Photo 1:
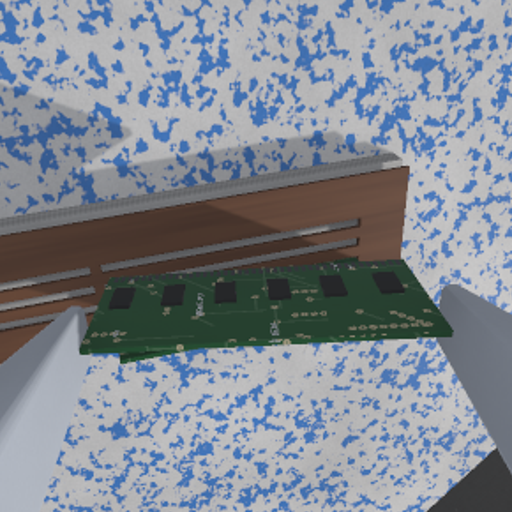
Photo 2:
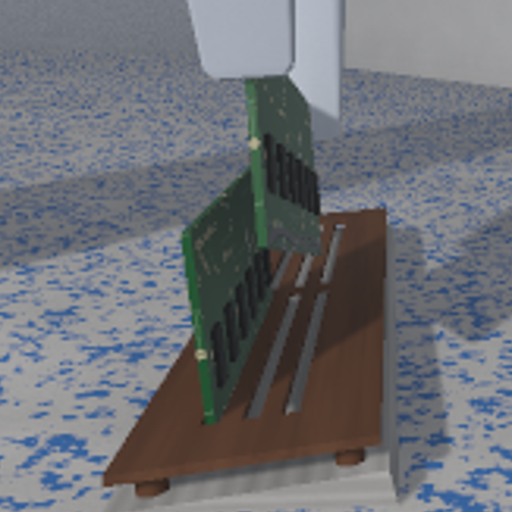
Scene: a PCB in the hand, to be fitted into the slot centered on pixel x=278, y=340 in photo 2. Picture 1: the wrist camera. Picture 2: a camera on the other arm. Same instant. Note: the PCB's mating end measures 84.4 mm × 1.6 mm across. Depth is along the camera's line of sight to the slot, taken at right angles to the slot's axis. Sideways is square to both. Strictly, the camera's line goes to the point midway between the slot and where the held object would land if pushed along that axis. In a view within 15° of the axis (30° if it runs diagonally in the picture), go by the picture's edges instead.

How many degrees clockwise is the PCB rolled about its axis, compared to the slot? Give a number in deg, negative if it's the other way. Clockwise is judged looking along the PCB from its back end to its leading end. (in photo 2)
1
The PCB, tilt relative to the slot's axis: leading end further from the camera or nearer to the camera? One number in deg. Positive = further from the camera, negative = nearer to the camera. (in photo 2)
-14
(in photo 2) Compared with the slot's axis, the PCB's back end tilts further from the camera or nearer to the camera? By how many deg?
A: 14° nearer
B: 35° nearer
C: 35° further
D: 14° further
D
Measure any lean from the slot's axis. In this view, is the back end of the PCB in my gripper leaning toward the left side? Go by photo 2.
No
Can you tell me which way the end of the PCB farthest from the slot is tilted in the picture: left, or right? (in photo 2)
Right
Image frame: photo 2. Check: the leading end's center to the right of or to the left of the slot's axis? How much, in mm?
5.8 mm right
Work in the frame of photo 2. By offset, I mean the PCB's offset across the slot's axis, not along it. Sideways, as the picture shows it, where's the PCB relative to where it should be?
Too far right
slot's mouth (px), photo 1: x=235, y=264
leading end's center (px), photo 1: x=252, y=270
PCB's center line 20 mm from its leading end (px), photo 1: x=255, y=302
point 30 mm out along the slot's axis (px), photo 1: x=264, y=305
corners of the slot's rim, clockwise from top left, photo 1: x=107, y=284, x=356, y=238, x=356, y=246, x=109, y=292
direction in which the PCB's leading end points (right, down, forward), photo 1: [0.06, -0.53, 0.84]
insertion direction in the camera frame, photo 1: [-0.19, -0.50, 0.84]
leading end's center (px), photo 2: x=296, y=252
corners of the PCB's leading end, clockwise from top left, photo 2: x=259, y=248, x=269, y=247, x=321, y=255, x=314, y=255
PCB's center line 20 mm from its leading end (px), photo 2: x=288, y=160
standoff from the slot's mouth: 19.2 mm
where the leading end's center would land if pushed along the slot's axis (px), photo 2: x=306, y=337
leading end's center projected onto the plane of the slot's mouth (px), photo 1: x=235, y=247
